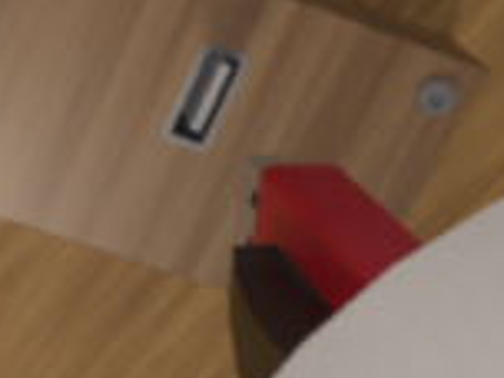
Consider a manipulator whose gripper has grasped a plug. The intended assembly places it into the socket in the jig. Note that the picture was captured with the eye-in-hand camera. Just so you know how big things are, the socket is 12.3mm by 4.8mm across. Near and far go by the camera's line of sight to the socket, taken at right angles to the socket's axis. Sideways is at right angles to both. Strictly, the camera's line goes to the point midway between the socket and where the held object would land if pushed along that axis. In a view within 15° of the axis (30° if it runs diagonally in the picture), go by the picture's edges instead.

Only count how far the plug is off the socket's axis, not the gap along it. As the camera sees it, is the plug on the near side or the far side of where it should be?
the far side

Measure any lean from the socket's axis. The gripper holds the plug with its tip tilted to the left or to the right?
The tip is tilted to the left.

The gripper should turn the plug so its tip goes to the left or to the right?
So the tip goes to the right.

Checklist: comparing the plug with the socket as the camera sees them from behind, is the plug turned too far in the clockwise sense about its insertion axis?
No

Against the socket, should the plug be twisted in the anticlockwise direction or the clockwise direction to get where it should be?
clockwise

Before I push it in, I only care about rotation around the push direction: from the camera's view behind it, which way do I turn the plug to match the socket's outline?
Clockwise
